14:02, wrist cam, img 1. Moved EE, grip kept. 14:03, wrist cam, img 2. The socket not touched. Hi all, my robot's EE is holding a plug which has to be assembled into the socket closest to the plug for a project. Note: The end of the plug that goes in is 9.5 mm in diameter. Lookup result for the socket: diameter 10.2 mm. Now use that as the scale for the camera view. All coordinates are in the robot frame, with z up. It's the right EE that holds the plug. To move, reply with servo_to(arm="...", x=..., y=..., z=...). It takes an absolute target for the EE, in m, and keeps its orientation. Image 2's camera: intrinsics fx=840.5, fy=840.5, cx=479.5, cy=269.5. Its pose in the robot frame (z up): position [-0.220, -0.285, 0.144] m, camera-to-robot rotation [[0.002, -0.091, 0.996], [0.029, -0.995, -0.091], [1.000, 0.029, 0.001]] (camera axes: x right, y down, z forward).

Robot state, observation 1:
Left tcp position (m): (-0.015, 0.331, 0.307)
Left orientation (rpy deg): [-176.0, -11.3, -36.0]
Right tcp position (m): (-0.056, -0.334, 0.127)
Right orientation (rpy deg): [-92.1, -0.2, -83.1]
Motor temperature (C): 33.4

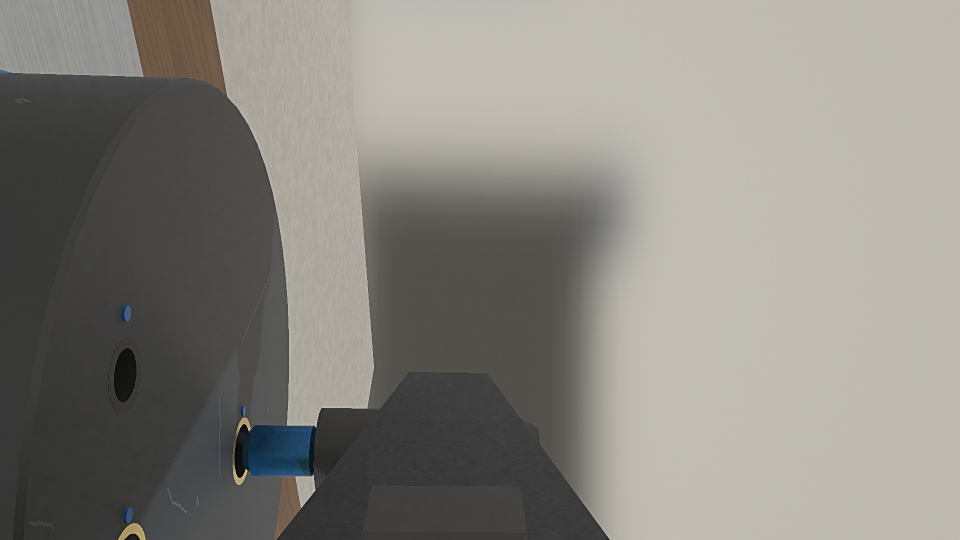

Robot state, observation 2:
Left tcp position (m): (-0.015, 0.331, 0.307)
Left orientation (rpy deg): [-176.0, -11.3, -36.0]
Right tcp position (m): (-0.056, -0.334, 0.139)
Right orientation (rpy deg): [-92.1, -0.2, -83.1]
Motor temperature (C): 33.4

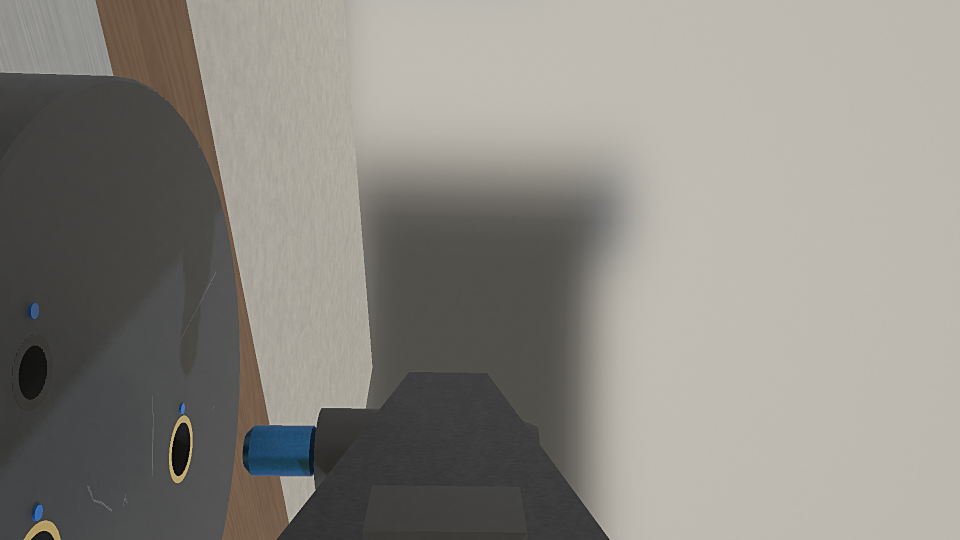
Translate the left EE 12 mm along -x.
servo_to(arm="left", x=-0.027, y=0.331, z=0.307)

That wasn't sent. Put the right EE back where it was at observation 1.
servo_to(arm="right", x=-0.056, y=-0.334, z=0.127)
